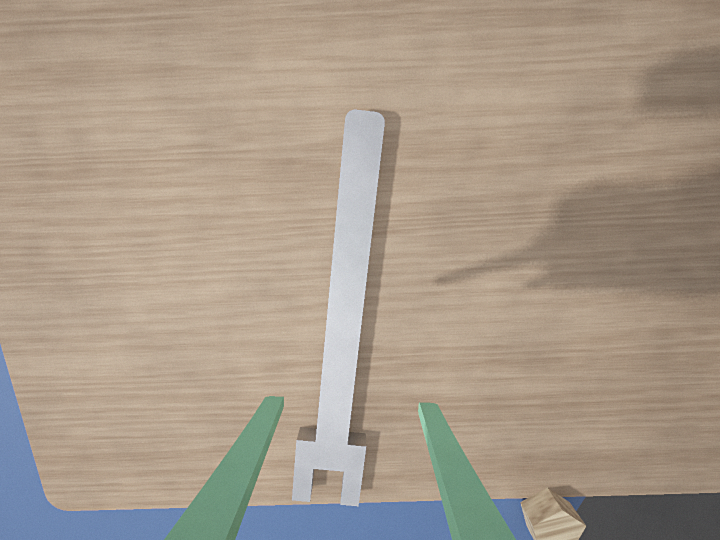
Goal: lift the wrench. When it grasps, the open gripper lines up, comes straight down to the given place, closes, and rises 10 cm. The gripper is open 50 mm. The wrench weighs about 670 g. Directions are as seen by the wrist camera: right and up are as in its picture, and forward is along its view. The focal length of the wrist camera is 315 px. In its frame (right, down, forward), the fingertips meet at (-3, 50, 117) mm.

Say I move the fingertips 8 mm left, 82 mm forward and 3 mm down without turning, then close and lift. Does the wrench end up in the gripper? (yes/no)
no

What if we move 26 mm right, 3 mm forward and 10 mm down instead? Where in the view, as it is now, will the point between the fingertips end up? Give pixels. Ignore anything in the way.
(419, 427)

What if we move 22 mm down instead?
(351, 463)

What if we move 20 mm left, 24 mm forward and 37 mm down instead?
(307, 464)

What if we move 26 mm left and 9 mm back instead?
(275, 414)
